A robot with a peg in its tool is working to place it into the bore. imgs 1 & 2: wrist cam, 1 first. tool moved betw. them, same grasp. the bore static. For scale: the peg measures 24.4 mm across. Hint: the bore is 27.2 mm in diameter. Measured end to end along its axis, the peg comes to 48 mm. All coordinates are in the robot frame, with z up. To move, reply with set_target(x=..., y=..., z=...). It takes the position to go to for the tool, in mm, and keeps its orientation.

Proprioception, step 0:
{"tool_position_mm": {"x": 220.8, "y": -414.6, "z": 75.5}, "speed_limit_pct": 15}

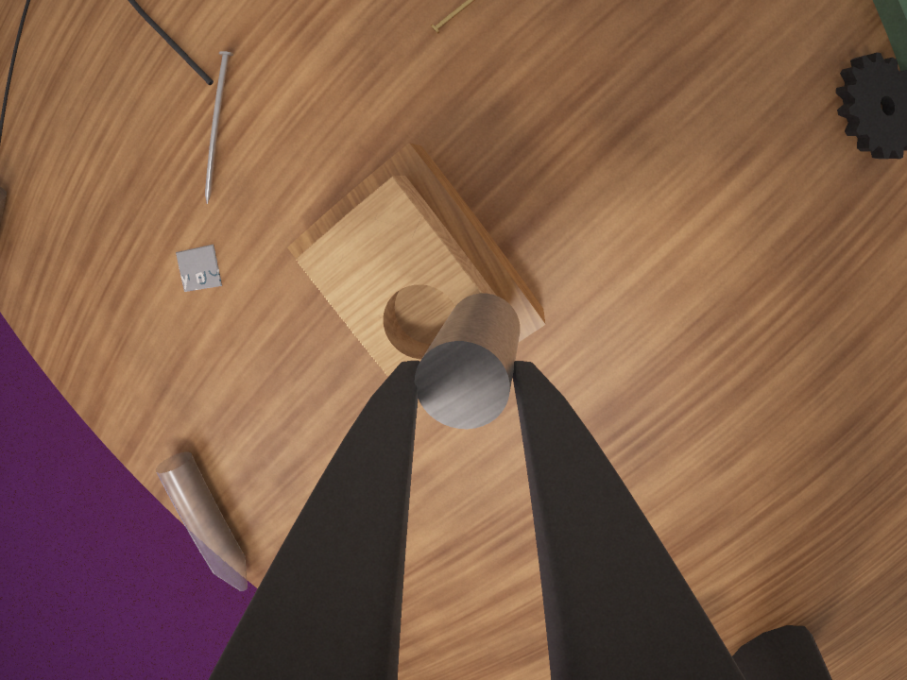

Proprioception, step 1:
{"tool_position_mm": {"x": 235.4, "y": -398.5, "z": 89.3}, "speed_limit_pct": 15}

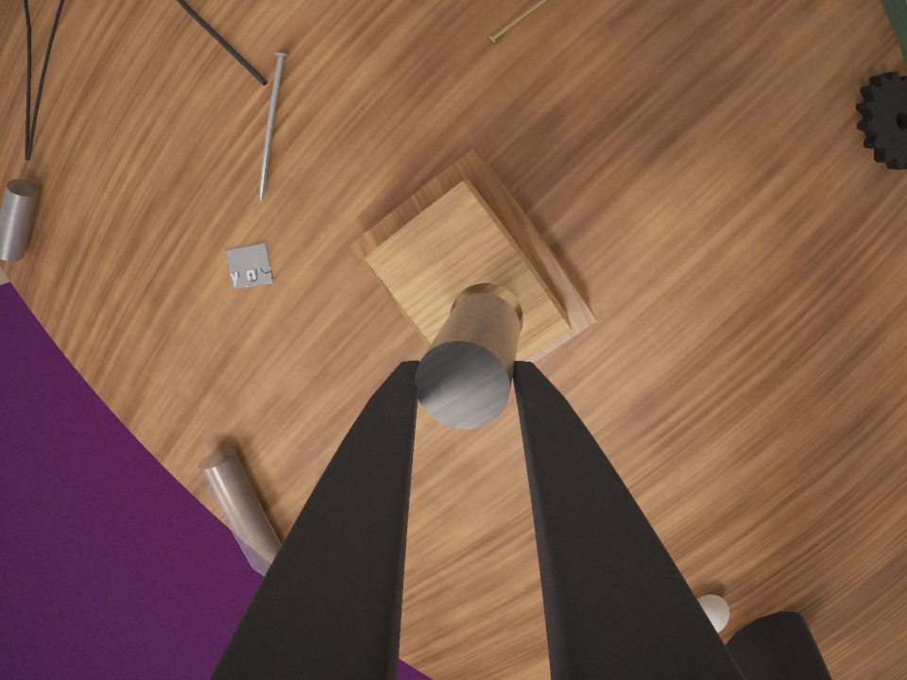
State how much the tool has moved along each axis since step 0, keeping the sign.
{"x": 14.6, "y": 16.1, "z": 13.8}

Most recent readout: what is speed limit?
15%

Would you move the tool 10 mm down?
set_target(x=235.4, y=-398.5, z=79.3)
